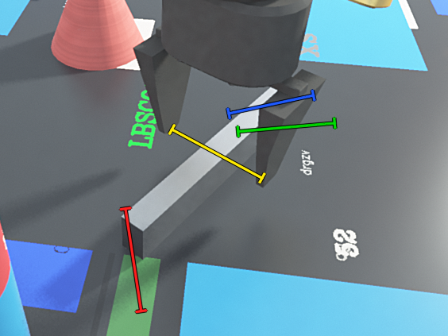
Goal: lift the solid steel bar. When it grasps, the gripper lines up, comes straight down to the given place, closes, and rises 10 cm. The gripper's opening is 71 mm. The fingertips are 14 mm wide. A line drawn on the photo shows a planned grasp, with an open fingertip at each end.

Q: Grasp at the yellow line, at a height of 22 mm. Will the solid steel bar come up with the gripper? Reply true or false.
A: true
